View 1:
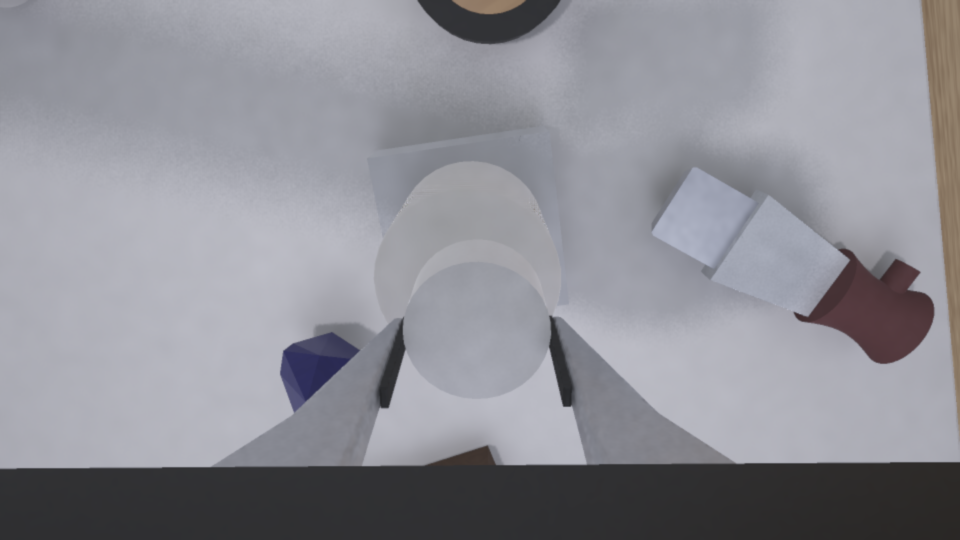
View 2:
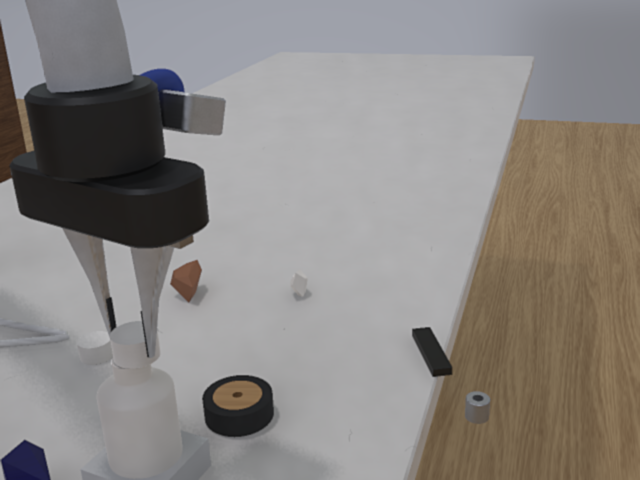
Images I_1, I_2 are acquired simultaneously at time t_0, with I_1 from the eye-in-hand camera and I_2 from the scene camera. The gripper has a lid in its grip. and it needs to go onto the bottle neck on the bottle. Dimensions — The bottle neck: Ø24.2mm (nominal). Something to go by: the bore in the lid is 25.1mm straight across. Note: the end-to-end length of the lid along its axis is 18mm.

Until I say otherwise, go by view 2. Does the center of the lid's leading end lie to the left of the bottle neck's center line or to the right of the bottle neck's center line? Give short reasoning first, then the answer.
Leading end at [137, 356], bottle neck at [130, 357]
Gap along the axis ≈ 0.5 mm
Pushed straight on, it lands at [137, 356]
Its miss has a component of 7.1 px to the right
Scale that way ≈ 1.61 px/mm
Offset = 7.1 / 1.61 = 4.4 mm
Answer: right
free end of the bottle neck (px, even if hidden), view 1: [464, 314]
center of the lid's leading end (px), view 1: [477, 302]
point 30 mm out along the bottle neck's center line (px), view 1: [459, 374]
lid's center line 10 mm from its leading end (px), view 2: [135, 342]
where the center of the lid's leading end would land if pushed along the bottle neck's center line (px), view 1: [477, 301]
